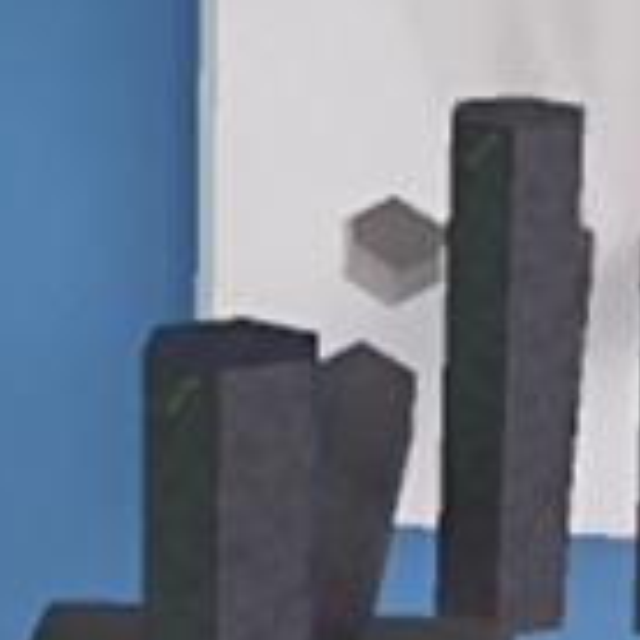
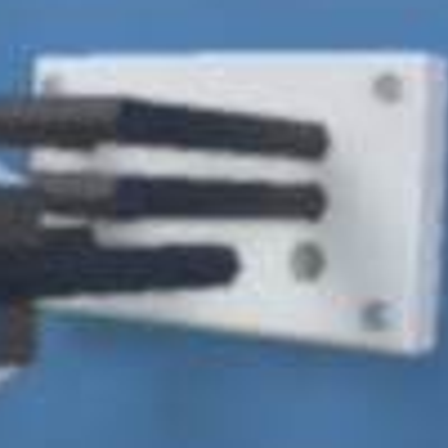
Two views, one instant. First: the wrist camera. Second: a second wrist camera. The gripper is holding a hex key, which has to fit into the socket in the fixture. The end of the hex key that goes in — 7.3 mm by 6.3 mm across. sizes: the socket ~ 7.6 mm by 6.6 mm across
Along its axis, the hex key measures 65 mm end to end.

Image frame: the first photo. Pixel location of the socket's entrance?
[392, 251]

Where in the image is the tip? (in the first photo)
[360, 397]

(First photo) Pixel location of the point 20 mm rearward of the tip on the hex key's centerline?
[327, 516]

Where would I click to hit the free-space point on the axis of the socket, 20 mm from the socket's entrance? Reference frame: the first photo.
[364, 340]

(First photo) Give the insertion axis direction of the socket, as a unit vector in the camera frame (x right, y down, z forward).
[0.06, -0.26, 0.96]

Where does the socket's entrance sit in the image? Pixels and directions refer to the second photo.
[306, 262]

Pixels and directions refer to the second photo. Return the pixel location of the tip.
[223, 265]

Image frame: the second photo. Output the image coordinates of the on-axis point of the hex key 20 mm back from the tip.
[139, 268]

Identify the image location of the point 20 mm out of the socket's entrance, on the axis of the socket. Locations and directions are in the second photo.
[239, 265]

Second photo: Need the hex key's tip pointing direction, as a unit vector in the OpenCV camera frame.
[0.65, 0.00, 0.76]

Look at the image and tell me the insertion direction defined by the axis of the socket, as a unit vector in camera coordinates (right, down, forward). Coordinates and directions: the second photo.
[0.65, 0.00, 0.76]

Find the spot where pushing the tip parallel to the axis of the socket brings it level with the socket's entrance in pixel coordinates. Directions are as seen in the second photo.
[314, 260]

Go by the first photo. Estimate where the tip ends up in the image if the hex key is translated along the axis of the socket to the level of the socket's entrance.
[397, 273]

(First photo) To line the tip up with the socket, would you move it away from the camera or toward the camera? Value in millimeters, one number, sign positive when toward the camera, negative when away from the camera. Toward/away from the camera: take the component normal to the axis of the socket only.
1.3

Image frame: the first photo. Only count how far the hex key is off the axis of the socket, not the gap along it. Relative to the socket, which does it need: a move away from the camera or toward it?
toward

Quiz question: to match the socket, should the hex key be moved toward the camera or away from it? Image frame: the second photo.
Away from it

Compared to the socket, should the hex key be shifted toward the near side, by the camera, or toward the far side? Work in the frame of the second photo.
Toward the far side, 1.5 mm.
